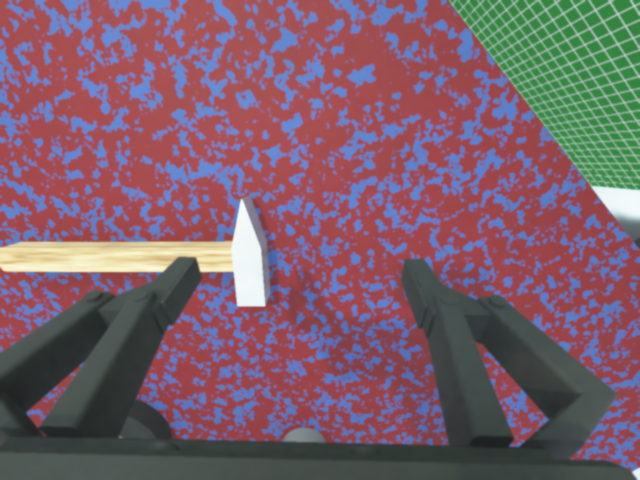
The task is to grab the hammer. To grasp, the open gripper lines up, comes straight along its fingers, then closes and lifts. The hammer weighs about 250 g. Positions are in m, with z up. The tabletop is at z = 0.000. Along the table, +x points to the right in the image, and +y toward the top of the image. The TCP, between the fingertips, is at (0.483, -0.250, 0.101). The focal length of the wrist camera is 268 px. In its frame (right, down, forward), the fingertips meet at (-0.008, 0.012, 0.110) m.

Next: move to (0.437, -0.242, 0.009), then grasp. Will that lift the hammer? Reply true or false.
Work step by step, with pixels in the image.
Open fingertips: (193, 208) and (306, 209)
Their height above the table: 0.009 m
Way in: clear.
The fingers overlap it by 0.014 m from their tips.
Width at the pads: 0.009 m
Once gripped, the pads press on it about 15° from head-on.
Weight: about 250 g
Center of mass: (234, 260)
The pads can hold that.
Answer: true
